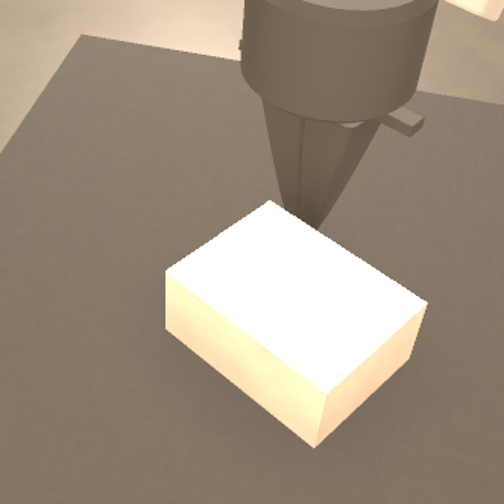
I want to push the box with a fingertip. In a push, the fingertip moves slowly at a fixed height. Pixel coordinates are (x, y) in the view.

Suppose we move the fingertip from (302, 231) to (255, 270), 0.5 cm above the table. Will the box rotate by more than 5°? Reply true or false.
true
